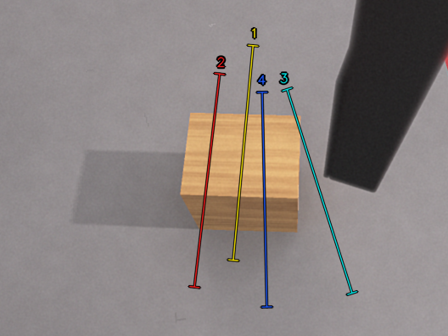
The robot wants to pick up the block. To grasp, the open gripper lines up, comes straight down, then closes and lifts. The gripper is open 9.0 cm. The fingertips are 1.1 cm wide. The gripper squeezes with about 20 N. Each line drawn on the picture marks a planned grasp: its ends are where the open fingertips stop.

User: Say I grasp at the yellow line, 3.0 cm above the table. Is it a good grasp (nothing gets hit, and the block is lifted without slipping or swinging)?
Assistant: Yes
